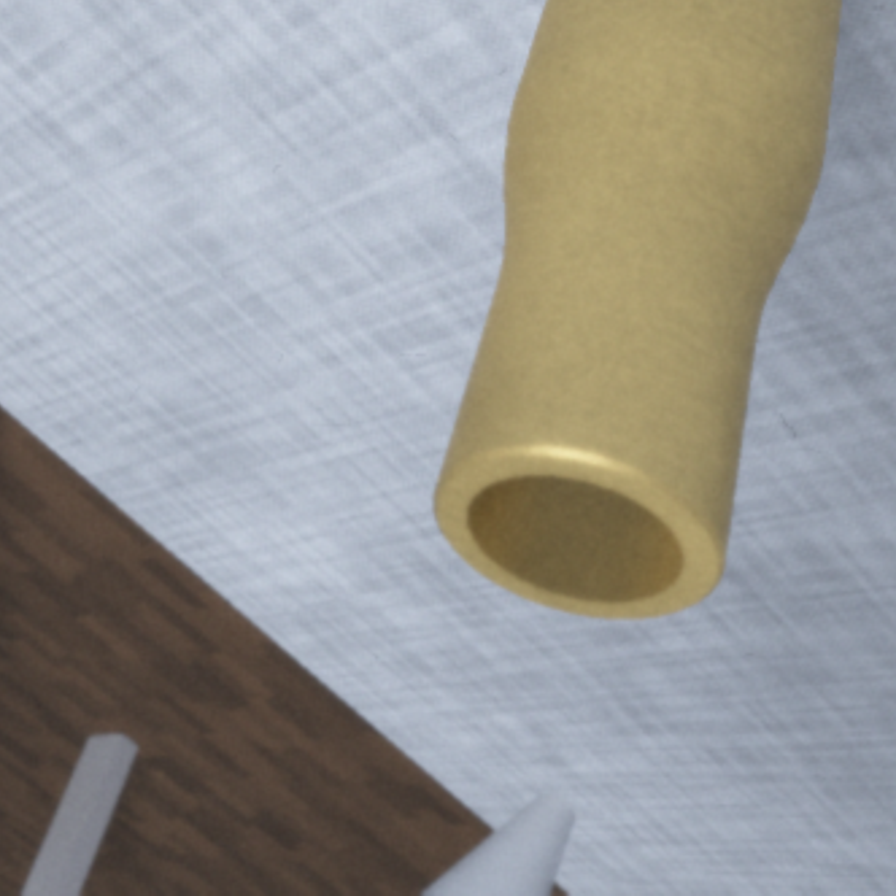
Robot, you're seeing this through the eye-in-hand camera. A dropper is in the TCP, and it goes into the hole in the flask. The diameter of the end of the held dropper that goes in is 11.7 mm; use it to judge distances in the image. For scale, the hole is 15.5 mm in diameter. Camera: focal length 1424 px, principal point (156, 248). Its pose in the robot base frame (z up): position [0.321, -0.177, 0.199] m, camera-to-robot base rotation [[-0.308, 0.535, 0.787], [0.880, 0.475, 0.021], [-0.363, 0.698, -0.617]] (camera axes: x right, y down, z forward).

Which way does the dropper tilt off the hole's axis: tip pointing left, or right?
Right

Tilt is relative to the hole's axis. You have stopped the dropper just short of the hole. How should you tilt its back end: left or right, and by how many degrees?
Right, 18.6°

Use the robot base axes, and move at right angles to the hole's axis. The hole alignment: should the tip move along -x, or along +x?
+x

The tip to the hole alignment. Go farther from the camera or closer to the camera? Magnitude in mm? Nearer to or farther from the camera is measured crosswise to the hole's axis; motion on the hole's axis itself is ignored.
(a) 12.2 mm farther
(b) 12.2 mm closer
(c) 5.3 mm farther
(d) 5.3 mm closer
c

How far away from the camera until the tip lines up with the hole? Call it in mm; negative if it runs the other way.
+5.3
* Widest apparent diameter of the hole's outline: 223 px
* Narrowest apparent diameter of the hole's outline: 117 px
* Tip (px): (556, 808)
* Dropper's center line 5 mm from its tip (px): (514, 871)
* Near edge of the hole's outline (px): (583, 480)

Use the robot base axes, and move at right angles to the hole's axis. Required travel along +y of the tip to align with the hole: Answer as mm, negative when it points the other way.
0.0

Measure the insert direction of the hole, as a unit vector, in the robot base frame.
[0.00, 0.00, -1.00]

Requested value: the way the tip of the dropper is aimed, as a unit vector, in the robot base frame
[-0.03, 0.34, -0.94]
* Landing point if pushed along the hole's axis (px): (616, 509)
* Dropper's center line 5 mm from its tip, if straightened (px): (540, 889)
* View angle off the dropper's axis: 60.4 deg
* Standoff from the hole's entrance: 22.2 mm
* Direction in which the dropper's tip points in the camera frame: [0.65, -0.51, 0.57]
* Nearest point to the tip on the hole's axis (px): (508, 829)
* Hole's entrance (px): (572, 541)

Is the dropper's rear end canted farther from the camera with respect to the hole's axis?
No

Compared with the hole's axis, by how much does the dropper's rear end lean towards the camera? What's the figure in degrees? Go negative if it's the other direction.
+7.5
